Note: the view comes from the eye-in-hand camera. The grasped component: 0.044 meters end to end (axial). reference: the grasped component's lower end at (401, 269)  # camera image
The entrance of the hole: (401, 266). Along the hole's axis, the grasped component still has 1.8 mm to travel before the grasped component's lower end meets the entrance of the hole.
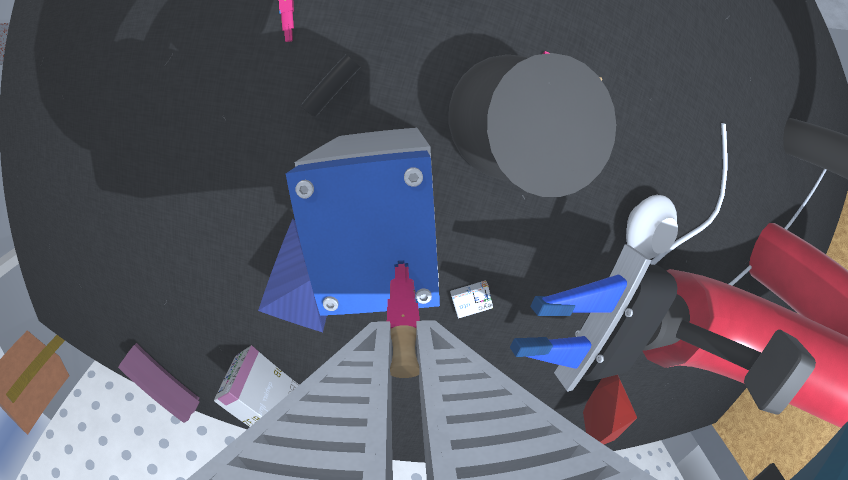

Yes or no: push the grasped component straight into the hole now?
No. Turn the grasped component 4.8° anticlockwise, as seen from its back end. Then push it straight in.
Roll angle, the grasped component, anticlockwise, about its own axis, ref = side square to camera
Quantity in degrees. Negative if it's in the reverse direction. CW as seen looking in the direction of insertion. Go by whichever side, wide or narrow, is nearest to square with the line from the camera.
-0.1
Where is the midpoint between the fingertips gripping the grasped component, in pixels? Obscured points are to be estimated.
(403, 331)
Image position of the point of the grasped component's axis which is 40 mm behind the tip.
(404, 357)
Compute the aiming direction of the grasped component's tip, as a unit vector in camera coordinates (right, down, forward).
[-0.07, -0.41, 0.91]
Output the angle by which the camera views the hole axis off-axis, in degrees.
29.0°
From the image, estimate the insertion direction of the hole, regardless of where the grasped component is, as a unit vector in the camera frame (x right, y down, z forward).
[-0.07, -0.41, 0.91]
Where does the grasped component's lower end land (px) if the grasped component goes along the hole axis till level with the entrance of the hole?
(401, 266)
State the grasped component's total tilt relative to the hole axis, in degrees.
0.1°
